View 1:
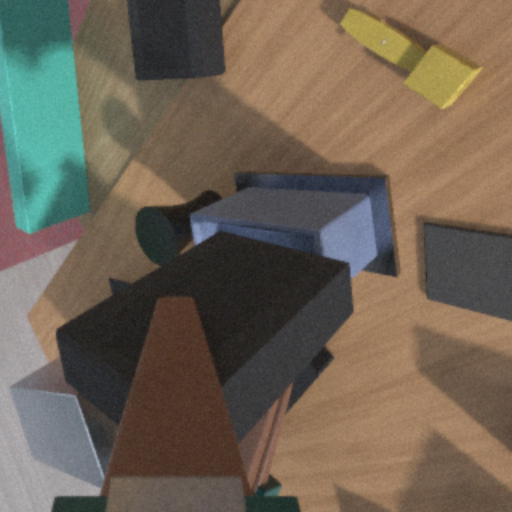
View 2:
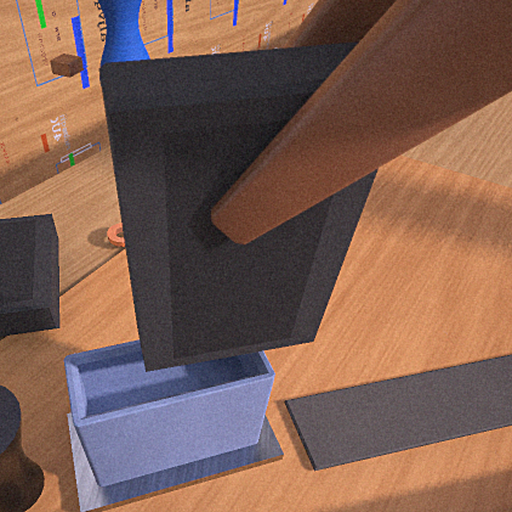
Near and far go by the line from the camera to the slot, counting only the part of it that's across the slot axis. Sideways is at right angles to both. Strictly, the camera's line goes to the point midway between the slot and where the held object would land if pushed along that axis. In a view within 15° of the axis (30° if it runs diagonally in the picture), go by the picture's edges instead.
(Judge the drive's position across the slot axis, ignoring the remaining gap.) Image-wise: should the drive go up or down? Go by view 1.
Up
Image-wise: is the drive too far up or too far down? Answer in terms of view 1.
Too far down
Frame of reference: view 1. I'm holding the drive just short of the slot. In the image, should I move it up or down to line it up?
up
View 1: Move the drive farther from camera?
Yes
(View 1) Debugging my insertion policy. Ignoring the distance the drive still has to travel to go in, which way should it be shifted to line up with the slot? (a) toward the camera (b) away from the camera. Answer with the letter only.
b
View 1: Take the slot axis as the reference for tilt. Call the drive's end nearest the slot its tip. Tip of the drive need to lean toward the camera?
No
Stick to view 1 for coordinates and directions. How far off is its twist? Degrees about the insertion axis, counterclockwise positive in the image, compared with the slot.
-4
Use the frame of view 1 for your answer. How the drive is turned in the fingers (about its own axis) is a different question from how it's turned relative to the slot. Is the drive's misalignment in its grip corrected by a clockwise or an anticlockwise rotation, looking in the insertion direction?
Clockwise
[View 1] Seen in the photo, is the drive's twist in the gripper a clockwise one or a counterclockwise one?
It's a counterclockwise twist.
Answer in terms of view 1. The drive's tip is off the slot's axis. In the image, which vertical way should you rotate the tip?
Down
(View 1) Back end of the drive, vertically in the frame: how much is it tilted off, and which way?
2°, down
